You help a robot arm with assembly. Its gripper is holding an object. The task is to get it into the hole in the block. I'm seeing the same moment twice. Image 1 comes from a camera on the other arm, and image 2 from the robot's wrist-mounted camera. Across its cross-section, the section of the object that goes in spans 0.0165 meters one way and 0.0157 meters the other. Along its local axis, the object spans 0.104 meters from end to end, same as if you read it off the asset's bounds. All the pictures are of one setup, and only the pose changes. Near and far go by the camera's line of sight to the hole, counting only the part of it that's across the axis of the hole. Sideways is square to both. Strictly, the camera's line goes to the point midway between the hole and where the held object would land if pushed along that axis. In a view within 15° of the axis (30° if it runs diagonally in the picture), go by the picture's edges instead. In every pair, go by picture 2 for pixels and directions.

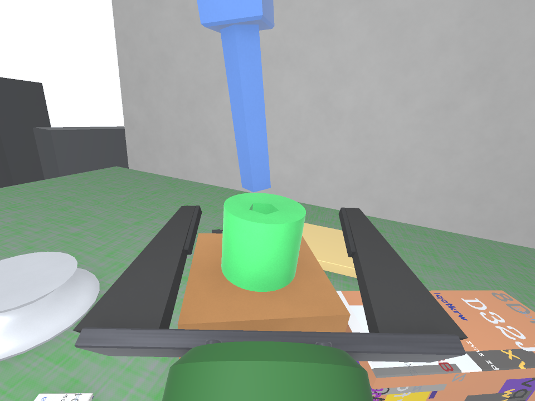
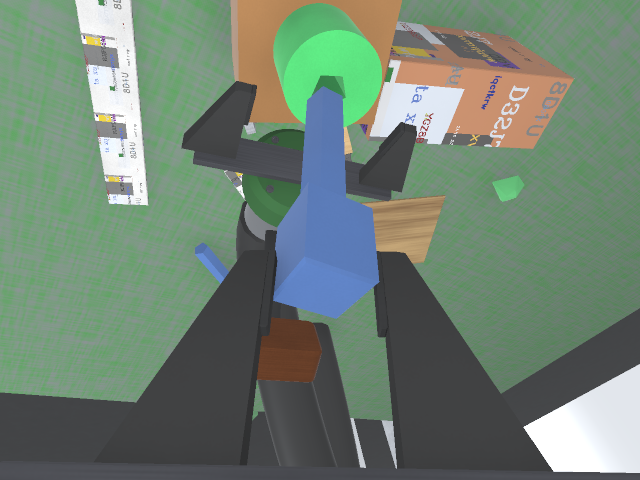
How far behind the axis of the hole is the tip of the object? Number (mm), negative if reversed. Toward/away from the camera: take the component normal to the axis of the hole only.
-2.6

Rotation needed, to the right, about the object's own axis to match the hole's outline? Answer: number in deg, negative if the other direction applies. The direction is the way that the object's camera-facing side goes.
-21
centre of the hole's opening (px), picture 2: (329, 91)

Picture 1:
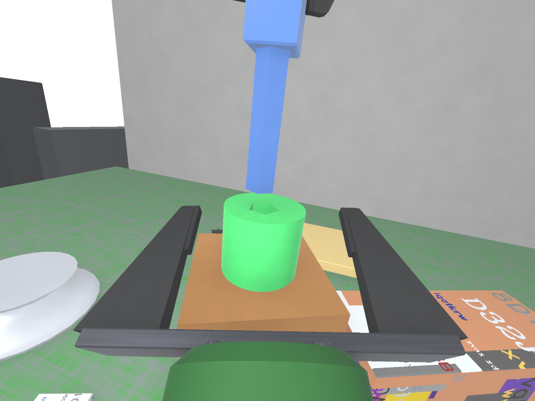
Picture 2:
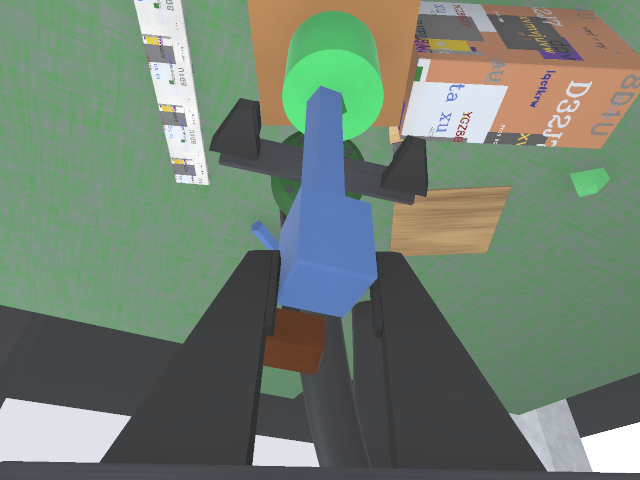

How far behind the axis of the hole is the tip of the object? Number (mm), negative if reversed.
-7.4

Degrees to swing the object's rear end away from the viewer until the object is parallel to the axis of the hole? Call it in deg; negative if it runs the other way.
0

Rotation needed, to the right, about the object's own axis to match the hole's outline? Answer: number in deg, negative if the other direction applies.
-21
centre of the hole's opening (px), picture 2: (329, 106)

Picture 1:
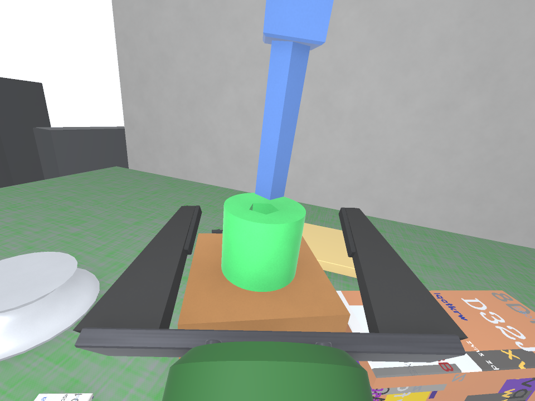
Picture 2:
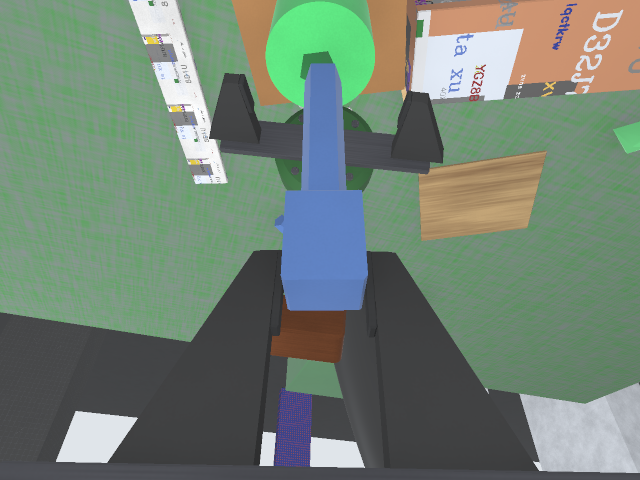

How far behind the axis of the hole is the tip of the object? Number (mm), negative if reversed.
-0.8

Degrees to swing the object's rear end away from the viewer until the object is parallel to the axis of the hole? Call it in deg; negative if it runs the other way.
-8

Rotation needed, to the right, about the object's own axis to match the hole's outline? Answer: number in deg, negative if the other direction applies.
-7
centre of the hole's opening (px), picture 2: (318, 69)
